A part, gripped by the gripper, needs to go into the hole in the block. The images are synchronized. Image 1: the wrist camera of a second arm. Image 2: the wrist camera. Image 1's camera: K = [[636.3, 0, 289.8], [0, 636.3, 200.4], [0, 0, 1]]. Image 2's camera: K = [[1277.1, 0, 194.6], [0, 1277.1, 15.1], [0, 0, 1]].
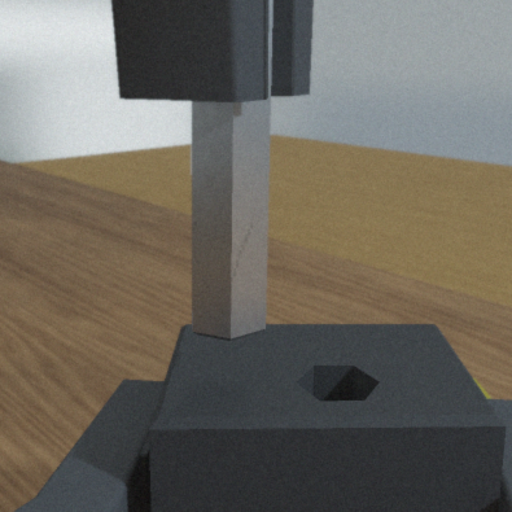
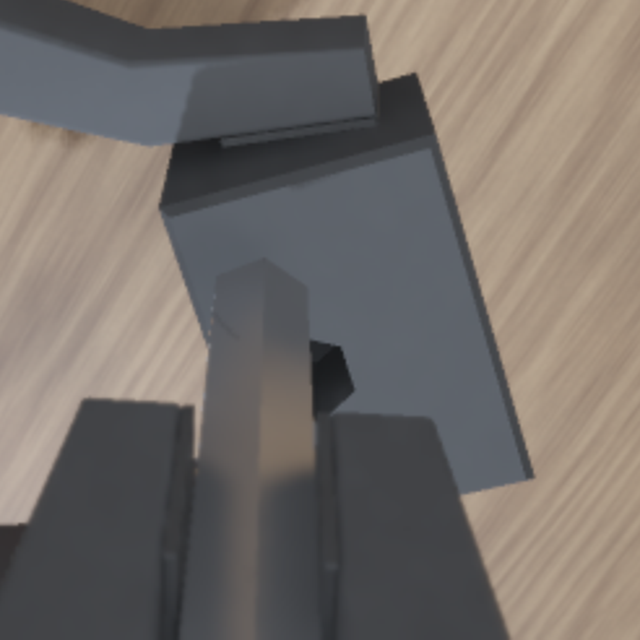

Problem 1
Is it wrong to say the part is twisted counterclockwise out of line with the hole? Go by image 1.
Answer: Yes

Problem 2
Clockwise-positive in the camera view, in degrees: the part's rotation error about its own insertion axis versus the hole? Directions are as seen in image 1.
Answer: 23.4°

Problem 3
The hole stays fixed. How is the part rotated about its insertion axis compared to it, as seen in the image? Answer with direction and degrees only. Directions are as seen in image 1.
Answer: clockwise 23.4 degrees

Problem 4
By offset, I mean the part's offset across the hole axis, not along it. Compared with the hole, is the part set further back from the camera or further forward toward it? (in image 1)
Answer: Further forward

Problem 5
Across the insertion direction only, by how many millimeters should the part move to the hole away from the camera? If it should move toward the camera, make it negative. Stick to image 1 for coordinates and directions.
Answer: +1 mm

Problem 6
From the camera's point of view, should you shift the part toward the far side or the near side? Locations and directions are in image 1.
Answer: The far side

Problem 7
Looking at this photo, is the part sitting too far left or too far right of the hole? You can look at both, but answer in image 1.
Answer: It's sitting too far left.
